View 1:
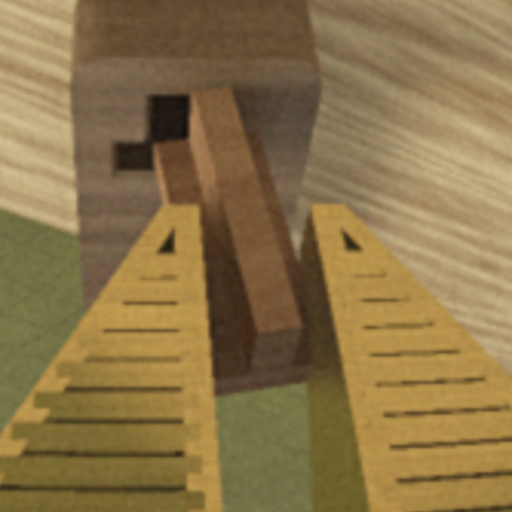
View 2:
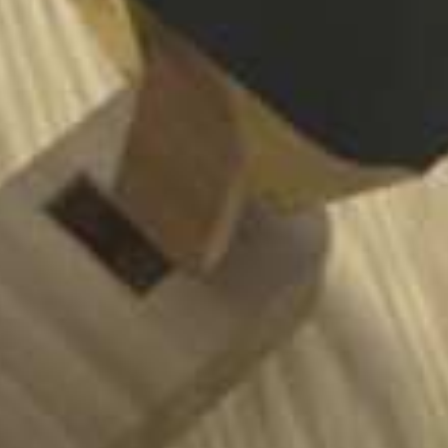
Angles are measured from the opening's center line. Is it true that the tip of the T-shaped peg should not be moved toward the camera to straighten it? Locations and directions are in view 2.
No

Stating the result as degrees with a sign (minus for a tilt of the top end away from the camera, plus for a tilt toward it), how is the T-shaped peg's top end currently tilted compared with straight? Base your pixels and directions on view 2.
+5.2°

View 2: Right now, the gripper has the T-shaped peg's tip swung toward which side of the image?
Left

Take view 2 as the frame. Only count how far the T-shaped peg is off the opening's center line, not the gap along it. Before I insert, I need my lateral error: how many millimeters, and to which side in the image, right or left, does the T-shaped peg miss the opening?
6 mm, right

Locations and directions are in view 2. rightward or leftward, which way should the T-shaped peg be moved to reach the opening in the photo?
leftward

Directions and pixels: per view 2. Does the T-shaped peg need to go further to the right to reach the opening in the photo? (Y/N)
N
